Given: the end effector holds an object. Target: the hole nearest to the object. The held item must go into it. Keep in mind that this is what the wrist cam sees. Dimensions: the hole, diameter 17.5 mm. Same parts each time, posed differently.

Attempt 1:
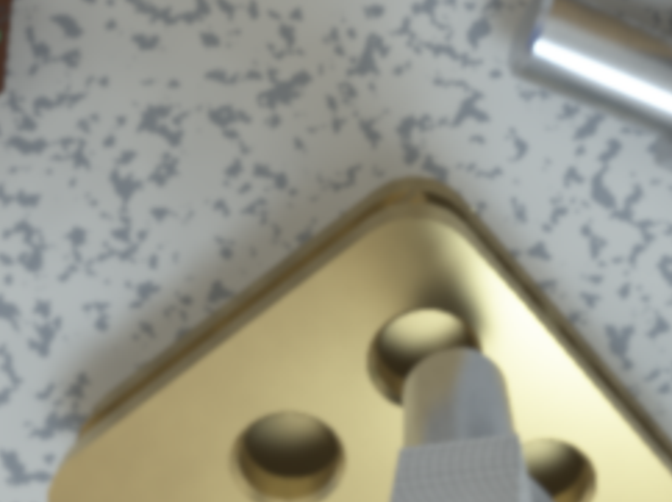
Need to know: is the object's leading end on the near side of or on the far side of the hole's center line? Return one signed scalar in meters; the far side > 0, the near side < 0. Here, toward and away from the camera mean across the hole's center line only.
-0.0010

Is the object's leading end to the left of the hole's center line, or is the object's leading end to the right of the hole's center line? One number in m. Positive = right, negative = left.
0.0049
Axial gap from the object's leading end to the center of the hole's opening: 0.0104 m

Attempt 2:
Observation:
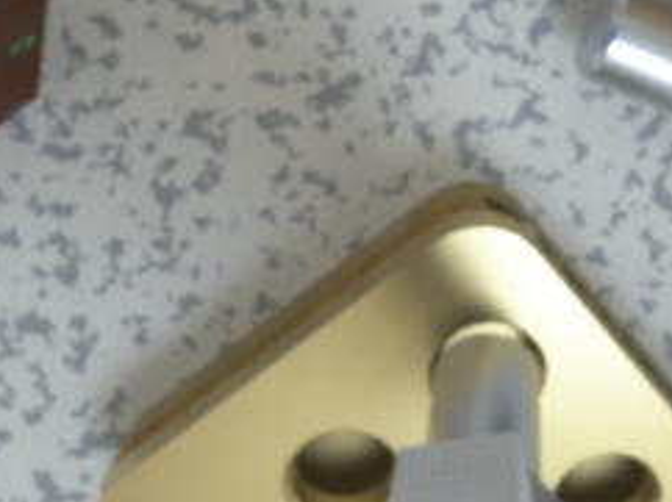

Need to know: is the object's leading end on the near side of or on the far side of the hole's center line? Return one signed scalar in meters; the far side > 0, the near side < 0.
-0.0024
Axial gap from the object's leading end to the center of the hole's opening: 0.0026 m

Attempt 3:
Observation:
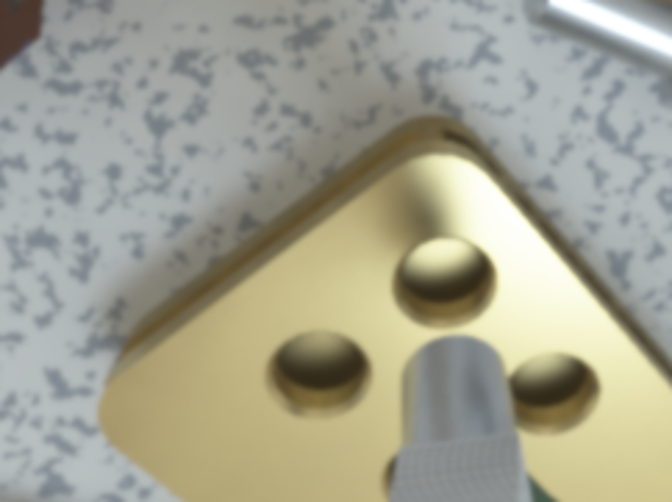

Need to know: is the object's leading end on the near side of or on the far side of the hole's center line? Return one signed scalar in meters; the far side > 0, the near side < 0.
0.0000
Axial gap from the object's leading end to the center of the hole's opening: 0.0256 m

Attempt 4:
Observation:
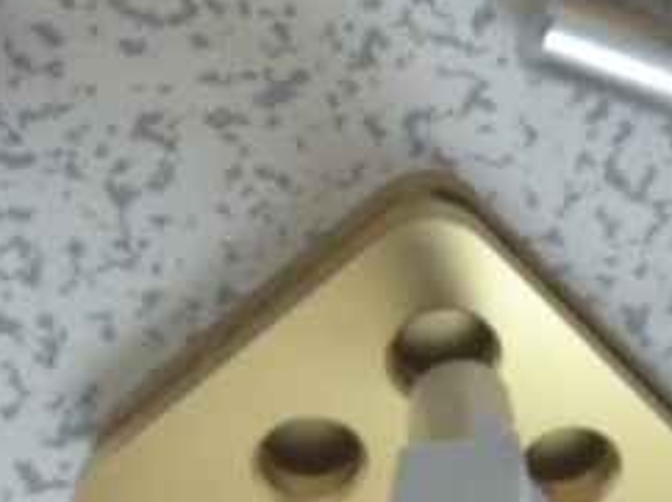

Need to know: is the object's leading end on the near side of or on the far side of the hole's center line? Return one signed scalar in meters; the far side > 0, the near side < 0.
0.0031

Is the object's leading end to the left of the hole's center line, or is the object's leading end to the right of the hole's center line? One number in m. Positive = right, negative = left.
0.0018
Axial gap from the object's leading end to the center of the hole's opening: 0.0076 m

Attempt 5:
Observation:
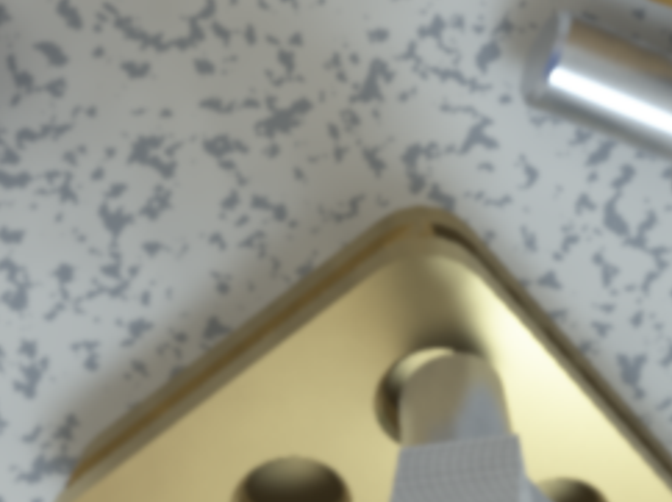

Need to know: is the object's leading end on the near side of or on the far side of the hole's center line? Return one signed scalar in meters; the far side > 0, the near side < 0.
-0.0028

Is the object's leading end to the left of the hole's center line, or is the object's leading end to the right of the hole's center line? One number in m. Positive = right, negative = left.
0.0029
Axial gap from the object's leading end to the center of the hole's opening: 0.0027 m

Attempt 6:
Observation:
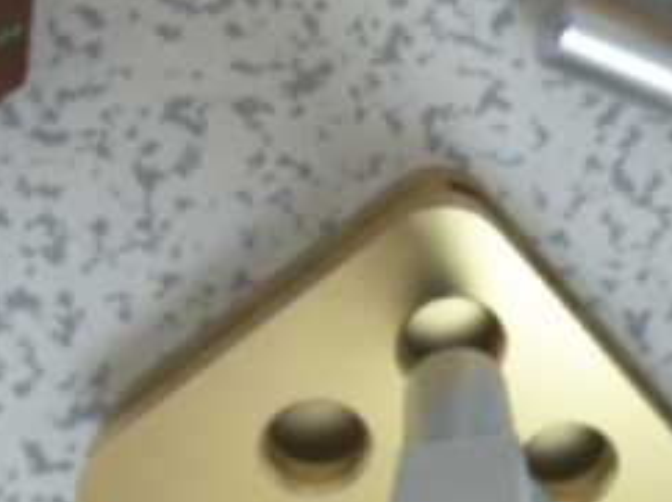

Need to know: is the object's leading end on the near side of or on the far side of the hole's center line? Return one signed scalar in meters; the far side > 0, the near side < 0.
0.0000

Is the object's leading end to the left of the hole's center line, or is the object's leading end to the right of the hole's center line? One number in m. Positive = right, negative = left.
0.0000
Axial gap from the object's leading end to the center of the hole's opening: 0.0119 m

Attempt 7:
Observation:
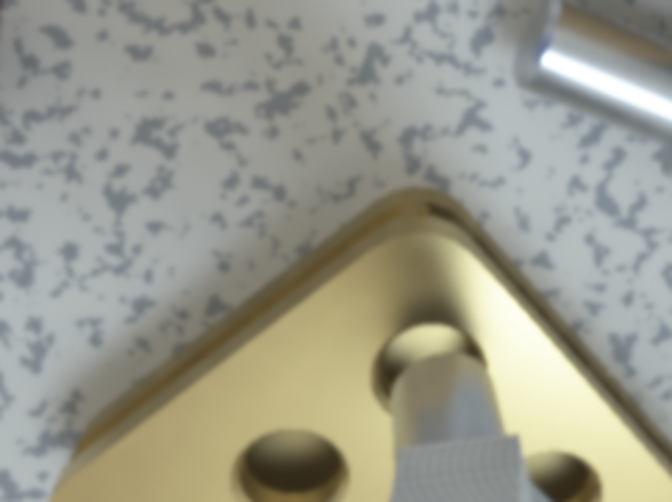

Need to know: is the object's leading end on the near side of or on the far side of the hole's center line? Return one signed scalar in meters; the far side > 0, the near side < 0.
-0.0016

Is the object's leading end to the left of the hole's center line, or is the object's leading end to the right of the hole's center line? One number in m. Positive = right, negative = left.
0.0019
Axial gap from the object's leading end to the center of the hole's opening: 0.0077 m

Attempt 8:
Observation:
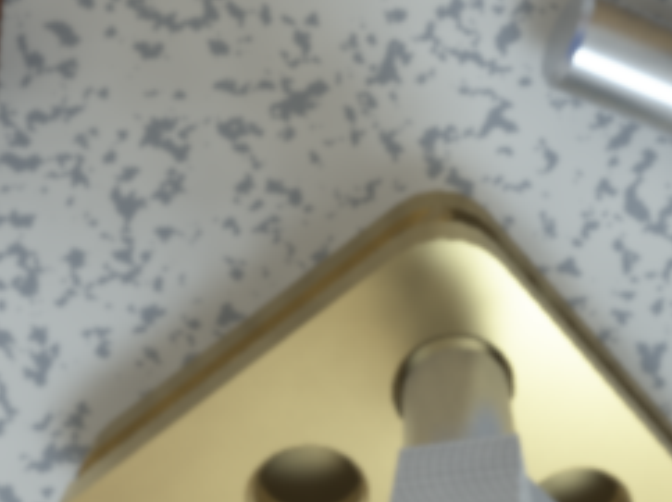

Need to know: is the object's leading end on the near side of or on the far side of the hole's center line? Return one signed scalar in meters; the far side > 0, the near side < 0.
-0.0002

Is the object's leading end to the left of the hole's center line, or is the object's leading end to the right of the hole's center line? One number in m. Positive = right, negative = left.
0.0002
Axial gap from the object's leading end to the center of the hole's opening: 0.0002 m
